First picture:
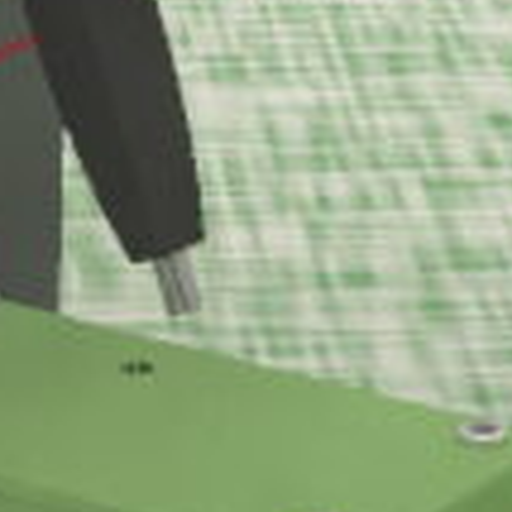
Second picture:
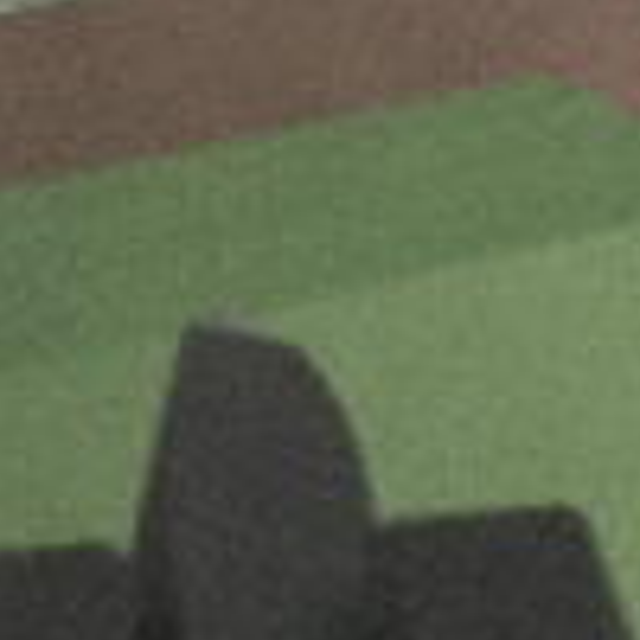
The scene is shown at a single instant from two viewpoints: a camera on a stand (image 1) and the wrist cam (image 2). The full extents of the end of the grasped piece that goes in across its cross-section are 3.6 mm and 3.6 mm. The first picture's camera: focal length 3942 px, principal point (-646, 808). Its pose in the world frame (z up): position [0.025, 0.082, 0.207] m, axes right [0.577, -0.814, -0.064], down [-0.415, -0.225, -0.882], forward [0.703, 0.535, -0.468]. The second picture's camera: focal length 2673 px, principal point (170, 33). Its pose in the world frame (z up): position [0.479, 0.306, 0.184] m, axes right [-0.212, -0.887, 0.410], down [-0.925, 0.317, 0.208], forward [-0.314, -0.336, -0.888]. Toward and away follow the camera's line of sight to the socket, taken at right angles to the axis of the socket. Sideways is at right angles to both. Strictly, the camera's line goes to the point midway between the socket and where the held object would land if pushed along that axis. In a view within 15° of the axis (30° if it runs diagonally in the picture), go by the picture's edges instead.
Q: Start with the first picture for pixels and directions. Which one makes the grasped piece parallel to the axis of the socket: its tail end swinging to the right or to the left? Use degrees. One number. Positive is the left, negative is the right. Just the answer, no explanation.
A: -19
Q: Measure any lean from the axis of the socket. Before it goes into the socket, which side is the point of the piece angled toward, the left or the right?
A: It's angled toward the right.
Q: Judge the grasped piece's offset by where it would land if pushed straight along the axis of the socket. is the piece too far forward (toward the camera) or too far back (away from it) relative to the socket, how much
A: too far back, 7.6 mm
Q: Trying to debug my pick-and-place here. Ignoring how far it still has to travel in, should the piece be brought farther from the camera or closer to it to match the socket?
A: Closer
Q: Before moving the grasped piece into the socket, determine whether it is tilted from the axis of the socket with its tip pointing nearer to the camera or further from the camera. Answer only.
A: Nearer
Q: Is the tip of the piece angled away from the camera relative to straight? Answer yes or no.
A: no
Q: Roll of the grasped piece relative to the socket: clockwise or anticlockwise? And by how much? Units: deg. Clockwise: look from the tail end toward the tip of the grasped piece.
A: Unclear from this view: somewhere between 36° clockwise and 5° clockwise. I'd look again from closer, or from another side.
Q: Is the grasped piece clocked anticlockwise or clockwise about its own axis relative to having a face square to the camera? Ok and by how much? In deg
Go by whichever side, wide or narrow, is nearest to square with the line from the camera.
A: Hard to tell from this view: somewhere between 3° clockwise and 64° anticlockwise. I'd look again from closer, or from another side.
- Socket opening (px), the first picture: (136, 367)
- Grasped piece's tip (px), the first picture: (186, 312)
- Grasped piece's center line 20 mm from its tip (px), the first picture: (132, 140)
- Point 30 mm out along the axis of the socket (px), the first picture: (144, 105)
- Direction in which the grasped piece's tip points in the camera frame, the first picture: [0.33, 0.93, 0.16]
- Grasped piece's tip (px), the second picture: (229, 336)
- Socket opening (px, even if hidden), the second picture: (210, 457)
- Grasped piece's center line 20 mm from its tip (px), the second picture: (239, 467)
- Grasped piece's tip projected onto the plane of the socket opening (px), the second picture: (204, 318)
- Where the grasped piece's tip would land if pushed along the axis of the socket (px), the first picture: (185, 342)
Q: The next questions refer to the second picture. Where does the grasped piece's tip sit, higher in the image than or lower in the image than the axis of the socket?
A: Higher
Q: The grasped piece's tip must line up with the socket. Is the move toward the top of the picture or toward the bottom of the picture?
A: Down
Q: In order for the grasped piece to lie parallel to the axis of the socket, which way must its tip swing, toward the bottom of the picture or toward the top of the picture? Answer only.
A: Down
